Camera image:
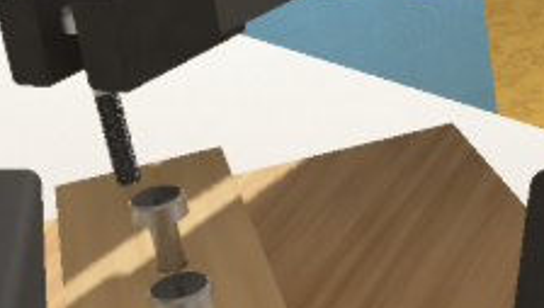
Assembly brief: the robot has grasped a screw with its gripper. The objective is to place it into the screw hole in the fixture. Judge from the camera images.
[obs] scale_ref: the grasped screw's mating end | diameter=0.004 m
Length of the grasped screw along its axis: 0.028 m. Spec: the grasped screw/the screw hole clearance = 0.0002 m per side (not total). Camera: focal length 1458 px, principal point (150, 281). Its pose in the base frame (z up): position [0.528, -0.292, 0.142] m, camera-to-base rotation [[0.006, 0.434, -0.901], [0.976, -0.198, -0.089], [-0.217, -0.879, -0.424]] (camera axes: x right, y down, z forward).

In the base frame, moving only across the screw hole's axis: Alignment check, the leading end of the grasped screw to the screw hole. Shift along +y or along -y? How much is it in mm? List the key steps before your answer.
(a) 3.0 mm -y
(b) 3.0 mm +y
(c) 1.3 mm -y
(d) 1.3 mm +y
Move right ≈ 3.3 mm, along [-0.09, 1.00, 0.00]
Move farther from the camera ≈ 3.0 mm, along [-1.00, -0.09, 0.00]
y: 3.3 × 1.0 + 3.0 × -0.09 = 3.0 mm
Answer: b

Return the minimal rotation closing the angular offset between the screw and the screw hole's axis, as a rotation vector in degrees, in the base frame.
[-1, 1, 0]

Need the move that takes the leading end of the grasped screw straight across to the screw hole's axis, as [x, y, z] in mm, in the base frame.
[-3.3, 3.0, 0.0]

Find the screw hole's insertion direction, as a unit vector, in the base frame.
[0.00, 0.00, -1.00]

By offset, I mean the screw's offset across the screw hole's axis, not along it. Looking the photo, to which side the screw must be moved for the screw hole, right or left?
Right

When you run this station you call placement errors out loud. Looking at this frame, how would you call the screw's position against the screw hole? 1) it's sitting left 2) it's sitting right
1

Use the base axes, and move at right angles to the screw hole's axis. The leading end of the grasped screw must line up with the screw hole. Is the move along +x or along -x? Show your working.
Move right ≈ 3.3 mm, along [-0.09, 1.00, 0.00]
Move farther from the camera ≈ 3.0 mm, along [-1.00, -0.09, 0.00]
x: 3.3 × -0.09 + 3.0 × -1.0 = -3.3 mm
Answer: -x

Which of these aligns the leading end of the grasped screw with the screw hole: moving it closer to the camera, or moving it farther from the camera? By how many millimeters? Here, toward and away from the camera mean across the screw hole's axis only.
Farther, 3.0 mm
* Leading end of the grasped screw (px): (128, 181)
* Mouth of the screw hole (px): (153, 191)
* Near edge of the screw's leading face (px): (129, 186)
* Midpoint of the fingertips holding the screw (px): (58, 41)
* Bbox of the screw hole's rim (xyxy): [139, 184, 167, 197]
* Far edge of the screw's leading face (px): (127, 177)
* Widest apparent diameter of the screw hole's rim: 29 px
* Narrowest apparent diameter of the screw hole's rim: 11 px
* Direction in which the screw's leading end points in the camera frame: [0.23, 0.88, 0.42]
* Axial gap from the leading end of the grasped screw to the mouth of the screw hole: 3.6 mm
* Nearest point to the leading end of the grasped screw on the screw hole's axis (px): (148, 169)
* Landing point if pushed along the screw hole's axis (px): (134, 203)
